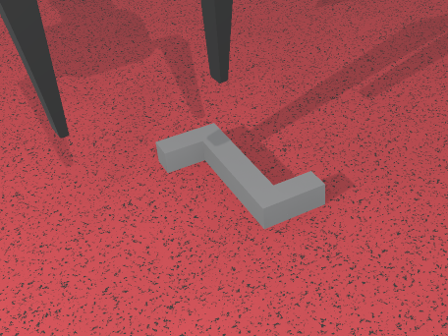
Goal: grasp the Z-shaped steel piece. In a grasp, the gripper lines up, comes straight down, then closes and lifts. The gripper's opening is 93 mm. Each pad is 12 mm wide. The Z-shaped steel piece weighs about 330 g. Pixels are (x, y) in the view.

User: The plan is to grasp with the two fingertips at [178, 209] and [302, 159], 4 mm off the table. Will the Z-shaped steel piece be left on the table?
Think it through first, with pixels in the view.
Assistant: Way in: clear.
The fingers overlap it by 12 mm from their tips.
Width at the pads: 16 mm
Once gripped, the pads press on it head-on.
Weight: about 330 g
Center of mass: [237, 172], 8 mm horizontally from the middle of where it's gripped
The pads can hold that.
Answer: No
